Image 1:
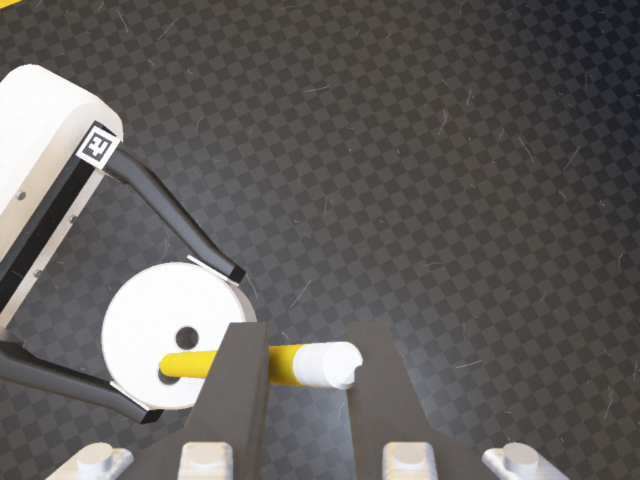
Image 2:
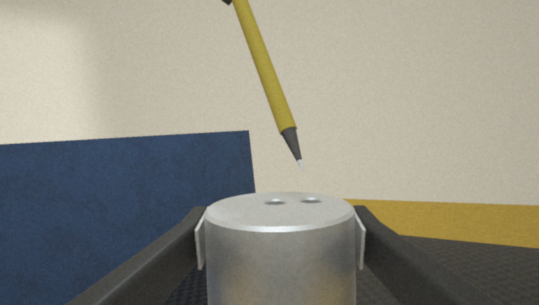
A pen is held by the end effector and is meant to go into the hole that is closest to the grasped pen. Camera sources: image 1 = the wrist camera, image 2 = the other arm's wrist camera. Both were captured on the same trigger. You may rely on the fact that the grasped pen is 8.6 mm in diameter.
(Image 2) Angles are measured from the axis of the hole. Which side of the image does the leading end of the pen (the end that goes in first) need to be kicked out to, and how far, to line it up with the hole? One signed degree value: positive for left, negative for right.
19°

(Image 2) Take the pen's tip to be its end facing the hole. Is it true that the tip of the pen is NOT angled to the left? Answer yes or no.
yes

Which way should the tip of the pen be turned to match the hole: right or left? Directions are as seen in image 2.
Left

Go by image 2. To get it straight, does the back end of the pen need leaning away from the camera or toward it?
Toward the camera

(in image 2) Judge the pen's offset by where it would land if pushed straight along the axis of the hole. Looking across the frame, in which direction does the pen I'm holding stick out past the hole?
To the left.

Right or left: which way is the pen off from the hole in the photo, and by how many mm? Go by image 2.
Left, 3 mm

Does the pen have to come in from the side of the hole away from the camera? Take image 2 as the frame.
No
